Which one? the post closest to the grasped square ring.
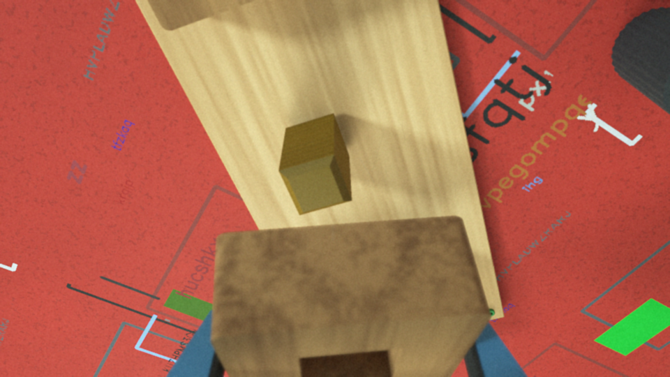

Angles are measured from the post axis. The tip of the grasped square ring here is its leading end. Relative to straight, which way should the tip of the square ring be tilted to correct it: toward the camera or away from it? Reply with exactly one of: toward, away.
away
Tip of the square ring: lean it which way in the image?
Right
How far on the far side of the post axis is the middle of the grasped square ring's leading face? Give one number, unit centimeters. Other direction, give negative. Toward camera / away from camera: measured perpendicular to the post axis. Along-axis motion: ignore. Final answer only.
-0.18
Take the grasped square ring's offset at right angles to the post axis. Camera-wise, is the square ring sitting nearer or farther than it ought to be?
nearer
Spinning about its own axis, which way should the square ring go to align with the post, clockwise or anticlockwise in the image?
It should go anticlockwise.
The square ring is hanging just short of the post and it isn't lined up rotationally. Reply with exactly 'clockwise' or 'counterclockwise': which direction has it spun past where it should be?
clockwise
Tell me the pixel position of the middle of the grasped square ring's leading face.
(339, 279)
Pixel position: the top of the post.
(315, 190)
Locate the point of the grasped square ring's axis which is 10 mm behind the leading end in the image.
(344, 324)
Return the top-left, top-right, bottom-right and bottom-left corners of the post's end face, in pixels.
(287, 178), (329, 166), (343, 201), (303, 212)
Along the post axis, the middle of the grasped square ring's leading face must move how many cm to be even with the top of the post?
3.70 cm
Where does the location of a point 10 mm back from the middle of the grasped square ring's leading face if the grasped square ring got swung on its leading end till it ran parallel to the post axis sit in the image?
(339, 315)
